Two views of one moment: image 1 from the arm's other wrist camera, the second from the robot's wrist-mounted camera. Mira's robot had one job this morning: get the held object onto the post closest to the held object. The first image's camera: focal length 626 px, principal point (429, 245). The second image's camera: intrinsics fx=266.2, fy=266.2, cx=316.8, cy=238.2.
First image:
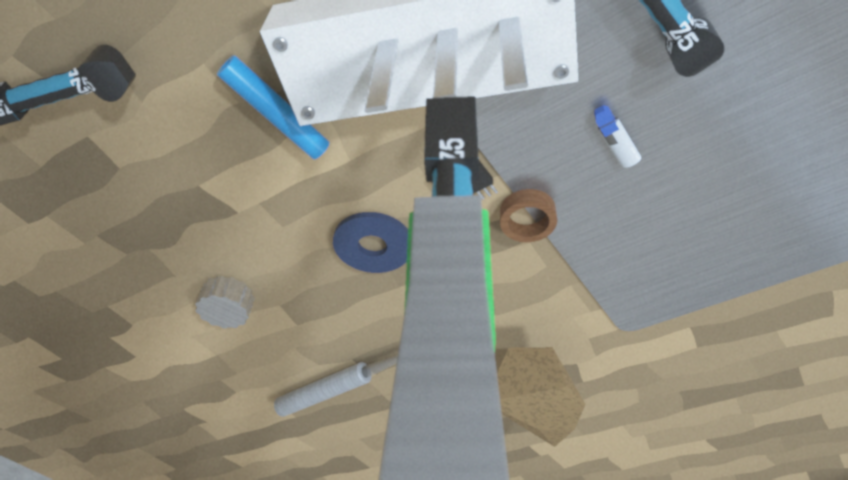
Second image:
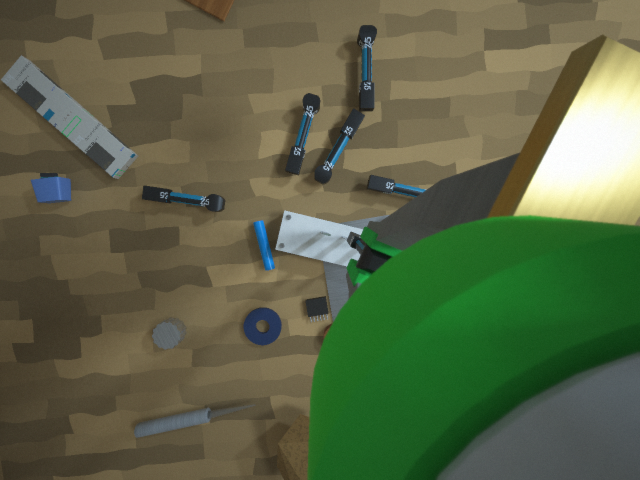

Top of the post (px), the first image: (444, 98)
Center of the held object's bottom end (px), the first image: (451, 108)
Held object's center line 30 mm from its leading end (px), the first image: (451, 186)
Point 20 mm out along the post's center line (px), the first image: (442, 138)
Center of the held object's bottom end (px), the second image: (356, 239)
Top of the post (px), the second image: (351, 240)
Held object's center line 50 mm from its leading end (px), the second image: (368, 252)
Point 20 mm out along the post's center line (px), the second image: (355, 241)
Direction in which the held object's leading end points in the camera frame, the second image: [0.00, -0.16, 0.99]
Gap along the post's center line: 8.8 mm
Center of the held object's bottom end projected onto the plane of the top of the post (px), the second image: (354, 238)
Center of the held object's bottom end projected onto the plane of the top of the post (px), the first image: (451, 91)
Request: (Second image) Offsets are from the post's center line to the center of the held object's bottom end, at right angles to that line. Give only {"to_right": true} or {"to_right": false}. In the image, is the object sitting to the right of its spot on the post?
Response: {"to_right": true}
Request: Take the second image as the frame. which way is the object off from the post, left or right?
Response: right
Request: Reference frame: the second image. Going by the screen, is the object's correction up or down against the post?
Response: The correction is down on the screen.
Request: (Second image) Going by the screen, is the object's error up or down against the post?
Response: The error is up on the screen.
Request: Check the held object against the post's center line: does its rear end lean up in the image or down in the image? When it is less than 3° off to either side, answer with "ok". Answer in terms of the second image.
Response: Down
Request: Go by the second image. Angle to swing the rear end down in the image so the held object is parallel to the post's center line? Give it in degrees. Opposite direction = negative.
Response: -6
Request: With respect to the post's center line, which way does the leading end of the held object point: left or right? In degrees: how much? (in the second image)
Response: Right, 1°
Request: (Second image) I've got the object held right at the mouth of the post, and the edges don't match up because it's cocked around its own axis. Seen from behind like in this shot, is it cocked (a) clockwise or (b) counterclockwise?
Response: a
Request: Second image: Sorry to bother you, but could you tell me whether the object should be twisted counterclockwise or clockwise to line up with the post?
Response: Counterclockwise
